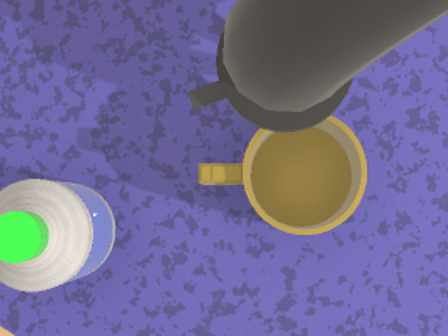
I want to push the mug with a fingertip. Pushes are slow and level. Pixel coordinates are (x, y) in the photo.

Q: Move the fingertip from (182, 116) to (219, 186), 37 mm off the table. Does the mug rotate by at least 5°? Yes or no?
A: Yes

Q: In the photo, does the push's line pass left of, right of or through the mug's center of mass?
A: Left of it

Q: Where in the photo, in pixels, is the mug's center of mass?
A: (293, 174)

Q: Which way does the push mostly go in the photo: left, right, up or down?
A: down
